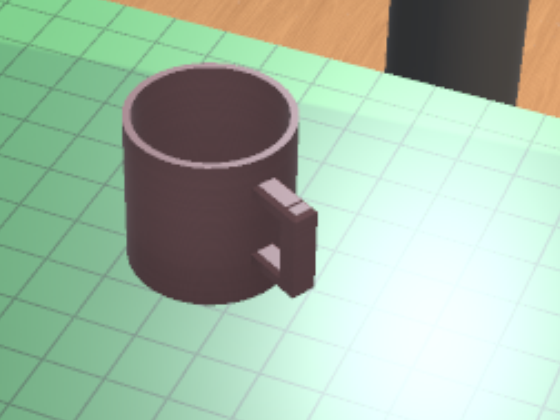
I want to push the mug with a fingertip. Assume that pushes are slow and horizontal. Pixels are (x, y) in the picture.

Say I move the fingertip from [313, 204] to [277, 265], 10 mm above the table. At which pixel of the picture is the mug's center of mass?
[219, 200]

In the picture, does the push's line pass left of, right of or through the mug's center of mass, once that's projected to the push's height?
Right of it

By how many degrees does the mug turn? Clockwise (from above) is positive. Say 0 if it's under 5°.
28
